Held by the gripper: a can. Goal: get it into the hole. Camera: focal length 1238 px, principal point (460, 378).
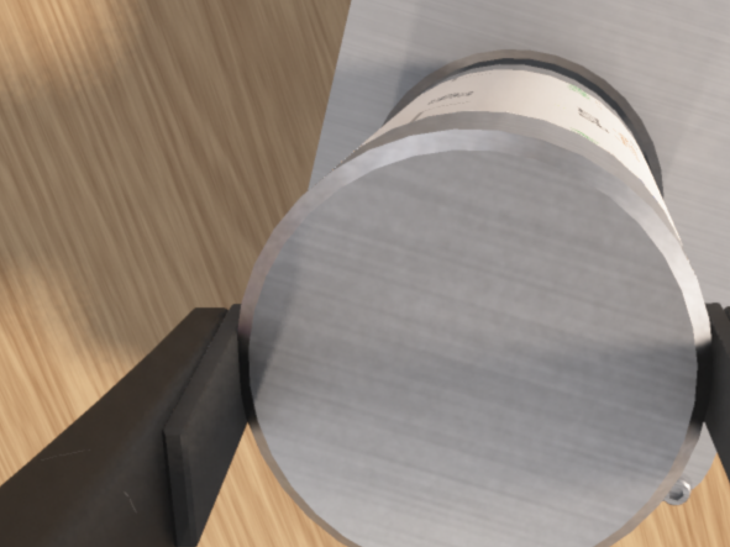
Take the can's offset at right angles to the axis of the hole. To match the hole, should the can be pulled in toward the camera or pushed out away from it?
Pushed out
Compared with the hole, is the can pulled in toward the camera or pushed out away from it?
Pulled in
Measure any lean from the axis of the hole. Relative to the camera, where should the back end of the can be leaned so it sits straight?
Away from the camera
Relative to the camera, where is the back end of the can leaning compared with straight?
Toward the camera
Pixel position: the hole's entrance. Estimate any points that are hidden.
(512, 202)
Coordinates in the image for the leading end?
(508, 209)
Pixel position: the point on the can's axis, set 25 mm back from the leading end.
(502, 235)
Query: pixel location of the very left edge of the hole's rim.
(375, 173)
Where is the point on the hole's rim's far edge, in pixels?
(485, 328)
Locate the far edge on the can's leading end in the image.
(482, 333)
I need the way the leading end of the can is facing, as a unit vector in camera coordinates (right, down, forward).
[0.08, -0.31, 0.95]
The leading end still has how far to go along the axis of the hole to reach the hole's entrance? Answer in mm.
10.5 mm
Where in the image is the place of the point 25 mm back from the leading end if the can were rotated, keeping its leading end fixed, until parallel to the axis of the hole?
(499, 248)
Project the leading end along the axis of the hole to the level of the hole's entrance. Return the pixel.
(511, 195)
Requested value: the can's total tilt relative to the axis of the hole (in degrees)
6
